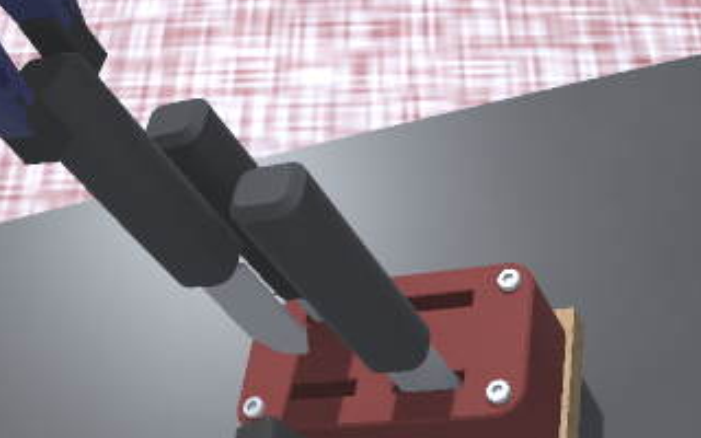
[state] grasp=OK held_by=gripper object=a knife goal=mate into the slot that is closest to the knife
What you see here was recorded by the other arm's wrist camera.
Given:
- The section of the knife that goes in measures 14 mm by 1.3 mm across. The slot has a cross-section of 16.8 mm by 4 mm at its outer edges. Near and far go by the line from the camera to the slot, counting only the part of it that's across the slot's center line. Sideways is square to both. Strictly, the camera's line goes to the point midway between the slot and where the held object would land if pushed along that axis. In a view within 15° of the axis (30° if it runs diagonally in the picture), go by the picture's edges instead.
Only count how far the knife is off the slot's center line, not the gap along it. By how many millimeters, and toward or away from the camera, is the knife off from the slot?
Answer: 4 mm away from the camera.
